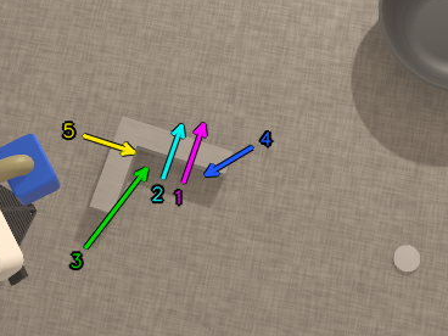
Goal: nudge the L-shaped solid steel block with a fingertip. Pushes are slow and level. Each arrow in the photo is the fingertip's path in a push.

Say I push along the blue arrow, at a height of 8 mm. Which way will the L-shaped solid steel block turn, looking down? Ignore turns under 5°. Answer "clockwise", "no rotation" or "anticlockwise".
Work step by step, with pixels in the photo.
The push goes from (251, 147) to (206, 174).
In the photo, it goes mostly left.
The center of mass is at (151, 158).
The push's line passes below the center of mass.
Pushing left, below the center of mass, turns it clockwise.
Answer: clockwise
